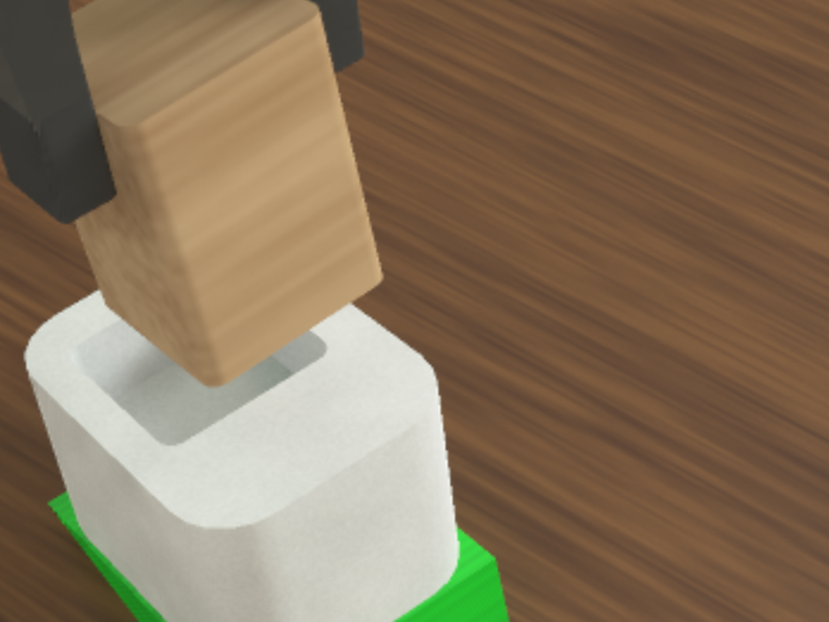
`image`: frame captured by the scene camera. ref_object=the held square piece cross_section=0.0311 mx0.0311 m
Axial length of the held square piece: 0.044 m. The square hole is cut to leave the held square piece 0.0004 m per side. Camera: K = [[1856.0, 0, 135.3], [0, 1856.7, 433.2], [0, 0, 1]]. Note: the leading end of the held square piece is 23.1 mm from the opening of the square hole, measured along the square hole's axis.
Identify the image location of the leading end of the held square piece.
[240, 288]
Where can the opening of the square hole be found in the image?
[196, 351]
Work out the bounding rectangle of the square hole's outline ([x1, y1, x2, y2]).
[62, 260, 335, 451]
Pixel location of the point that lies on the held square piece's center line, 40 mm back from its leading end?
[169, 55]
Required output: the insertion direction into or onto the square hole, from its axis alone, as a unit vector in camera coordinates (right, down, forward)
[0.21, 0.71, 0.68]
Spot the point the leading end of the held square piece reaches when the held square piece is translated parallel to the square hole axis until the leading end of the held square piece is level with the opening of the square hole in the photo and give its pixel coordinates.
[265, 403]
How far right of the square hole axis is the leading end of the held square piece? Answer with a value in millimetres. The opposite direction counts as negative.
9
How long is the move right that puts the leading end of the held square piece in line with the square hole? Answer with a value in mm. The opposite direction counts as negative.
-9
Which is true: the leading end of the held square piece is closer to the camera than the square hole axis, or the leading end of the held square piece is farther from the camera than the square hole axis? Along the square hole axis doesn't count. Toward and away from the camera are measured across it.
Closer
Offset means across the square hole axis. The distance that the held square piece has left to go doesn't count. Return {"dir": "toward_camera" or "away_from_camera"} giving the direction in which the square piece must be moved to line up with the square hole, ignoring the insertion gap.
{"dir": "away_from_camera"}
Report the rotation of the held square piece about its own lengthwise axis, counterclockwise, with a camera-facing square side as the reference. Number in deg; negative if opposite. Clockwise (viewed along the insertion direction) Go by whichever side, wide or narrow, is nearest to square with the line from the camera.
25
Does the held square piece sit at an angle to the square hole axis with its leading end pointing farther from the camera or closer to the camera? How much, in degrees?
Closer, 2°
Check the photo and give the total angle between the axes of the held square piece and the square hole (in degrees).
4°
